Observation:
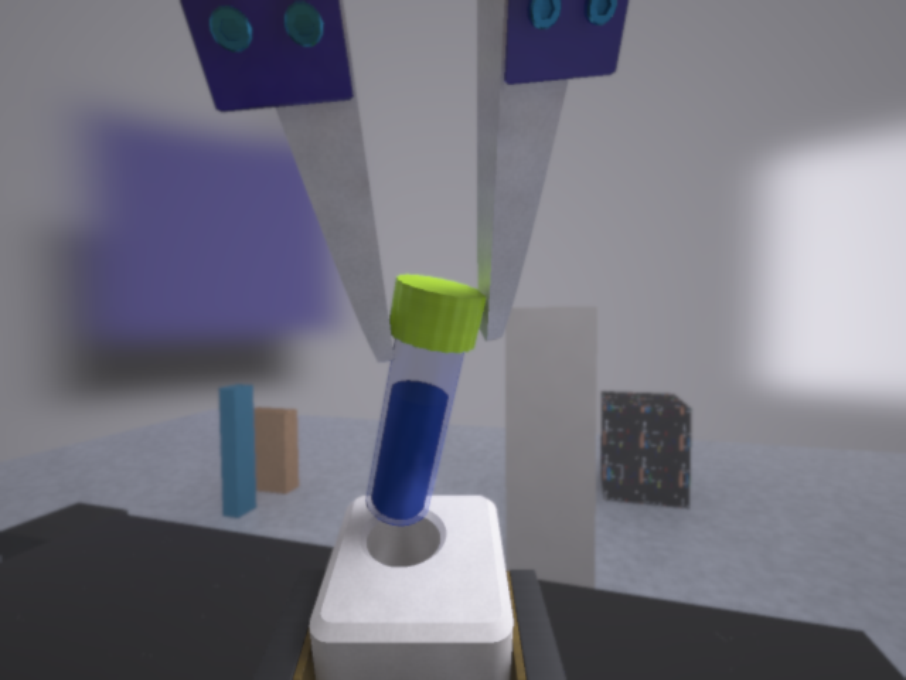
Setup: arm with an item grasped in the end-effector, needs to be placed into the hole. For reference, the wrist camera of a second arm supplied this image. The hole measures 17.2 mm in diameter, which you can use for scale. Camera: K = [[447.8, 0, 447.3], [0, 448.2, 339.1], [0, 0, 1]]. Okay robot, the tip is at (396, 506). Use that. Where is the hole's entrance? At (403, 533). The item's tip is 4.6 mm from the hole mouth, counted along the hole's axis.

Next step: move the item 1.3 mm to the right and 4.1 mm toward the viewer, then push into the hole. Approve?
No. Tilt the item's tail end 12° to the left, pivoting on its tip. Then make that move, and slide it straight in.
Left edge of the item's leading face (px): (368, 503)
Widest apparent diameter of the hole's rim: 75 px
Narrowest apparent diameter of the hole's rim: 52 px
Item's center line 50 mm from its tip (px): (438, 302)
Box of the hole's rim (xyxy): [366, 509, 440, 562]
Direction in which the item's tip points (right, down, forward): [-0.20, 0.94, 0.27]
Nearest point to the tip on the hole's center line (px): (402, 517)
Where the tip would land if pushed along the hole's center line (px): (397, 522)
